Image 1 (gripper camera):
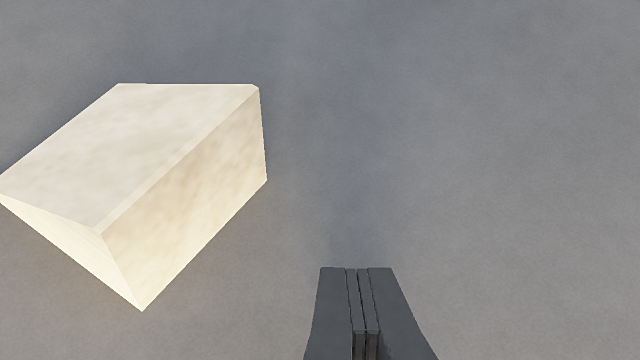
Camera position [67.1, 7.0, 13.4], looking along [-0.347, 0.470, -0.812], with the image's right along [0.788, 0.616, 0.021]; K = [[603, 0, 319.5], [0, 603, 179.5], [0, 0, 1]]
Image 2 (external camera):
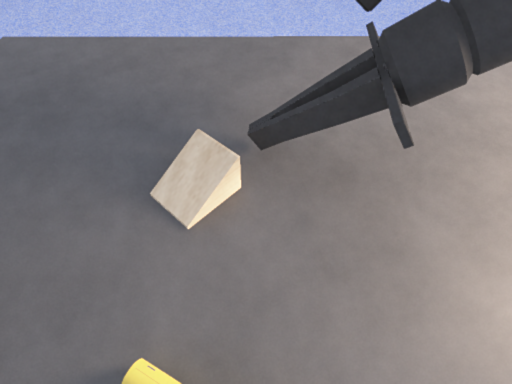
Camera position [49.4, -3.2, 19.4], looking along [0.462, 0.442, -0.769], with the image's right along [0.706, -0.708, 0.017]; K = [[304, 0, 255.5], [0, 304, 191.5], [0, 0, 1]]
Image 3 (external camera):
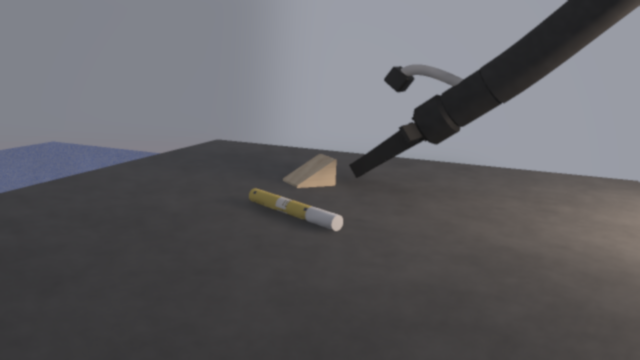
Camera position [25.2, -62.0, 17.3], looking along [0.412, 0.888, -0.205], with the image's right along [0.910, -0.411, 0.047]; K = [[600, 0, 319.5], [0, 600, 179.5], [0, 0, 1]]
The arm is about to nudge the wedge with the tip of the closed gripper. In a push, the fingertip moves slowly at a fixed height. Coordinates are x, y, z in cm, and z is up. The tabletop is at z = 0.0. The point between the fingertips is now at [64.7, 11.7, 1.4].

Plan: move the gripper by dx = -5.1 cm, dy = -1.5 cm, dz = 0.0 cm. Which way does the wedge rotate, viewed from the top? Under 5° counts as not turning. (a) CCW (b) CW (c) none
b
